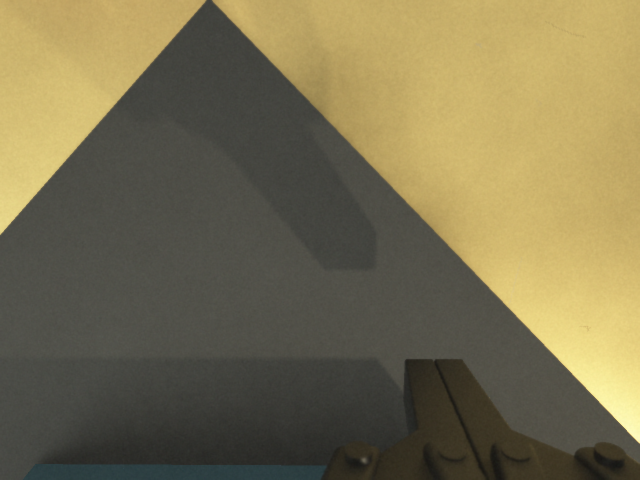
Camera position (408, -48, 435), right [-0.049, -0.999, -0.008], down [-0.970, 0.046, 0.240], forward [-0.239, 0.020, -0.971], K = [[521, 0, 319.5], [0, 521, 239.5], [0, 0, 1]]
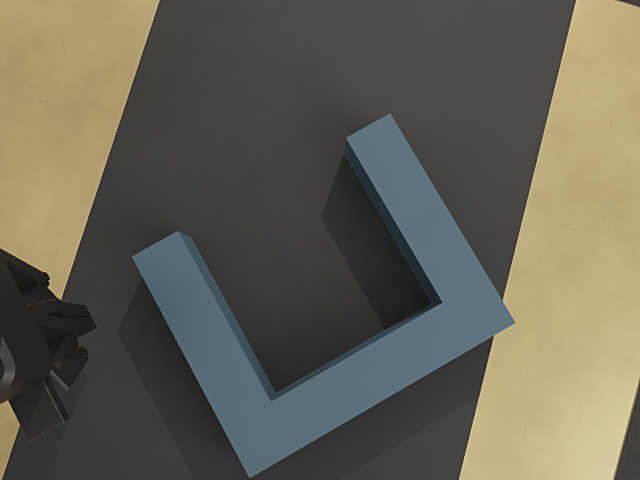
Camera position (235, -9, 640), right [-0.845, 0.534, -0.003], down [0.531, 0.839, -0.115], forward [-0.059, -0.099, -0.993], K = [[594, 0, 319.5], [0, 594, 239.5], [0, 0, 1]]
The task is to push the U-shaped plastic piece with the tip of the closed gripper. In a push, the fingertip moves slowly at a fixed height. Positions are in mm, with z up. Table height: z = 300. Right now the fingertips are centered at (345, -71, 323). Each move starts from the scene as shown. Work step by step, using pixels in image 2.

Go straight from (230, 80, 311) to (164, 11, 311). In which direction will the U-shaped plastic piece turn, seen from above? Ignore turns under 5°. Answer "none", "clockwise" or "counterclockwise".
Center of mass: (335, 313)
Path: (418, 445) to (448, 269)
Looking along the push, its line passes 57 mm right of the center of mass.
Pushing on the right turns it counterclockwise.
Answer: counterclockwise

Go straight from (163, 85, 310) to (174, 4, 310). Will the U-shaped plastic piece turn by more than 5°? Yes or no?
Center of mass: (335, 313)
Path: (525, 384) to (426, 269)
Looking along the push, its line passes 55 mm right of the center of mass.
Pushing on the right turns it counterclockwise.
Answer: Yes

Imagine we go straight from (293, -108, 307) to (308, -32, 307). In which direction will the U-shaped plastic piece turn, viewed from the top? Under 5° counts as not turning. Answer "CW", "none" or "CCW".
Center of mass: (335, 313)
Path: (141, 215) to (187, 343)
Looking along the push, its line passes 82 mm right of the center of mass.
Pushing on the right turns it counterclockwise.
Answer: CCW

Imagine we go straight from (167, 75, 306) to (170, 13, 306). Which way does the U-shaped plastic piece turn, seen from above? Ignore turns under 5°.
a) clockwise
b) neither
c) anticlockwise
Center of mass: (335, 313)
Path: (505, 372) to (439, 278)
Looking along the push, its line passes 60 mm right of the center of mass.
Pushing on the right turns it counterclockwise.
Answer: c

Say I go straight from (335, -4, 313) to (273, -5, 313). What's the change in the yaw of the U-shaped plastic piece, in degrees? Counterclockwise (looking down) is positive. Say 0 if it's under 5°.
Center of mass: (335, 313)
Path: (168, 416) to (266, 352)
Looking along the push, its line passes 3 mm left of the center of mass.
That leaves almost no lever to turn it.
Answer: 0
